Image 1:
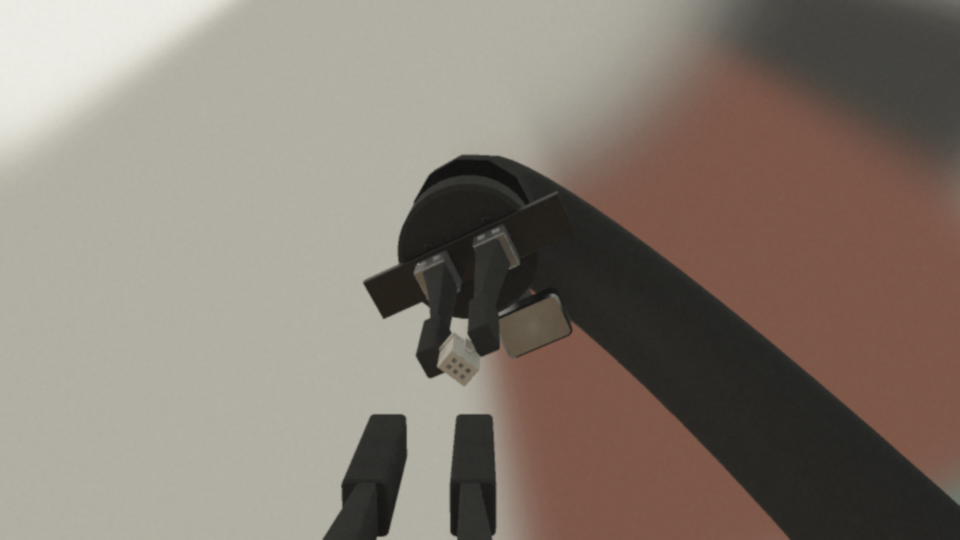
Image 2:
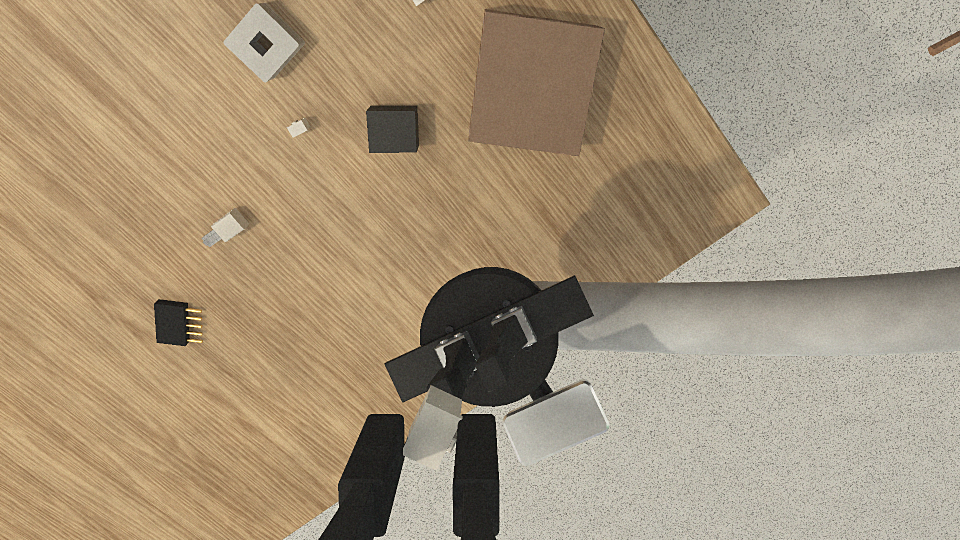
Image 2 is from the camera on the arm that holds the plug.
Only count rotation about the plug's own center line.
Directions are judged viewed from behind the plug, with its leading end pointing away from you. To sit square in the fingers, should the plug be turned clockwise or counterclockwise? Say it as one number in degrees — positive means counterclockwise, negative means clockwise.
26
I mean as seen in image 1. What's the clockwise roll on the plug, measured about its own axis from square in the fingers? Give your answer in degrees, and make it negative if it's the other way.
-26
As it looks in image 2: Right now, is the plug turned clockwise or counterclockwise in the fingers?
Clockwise
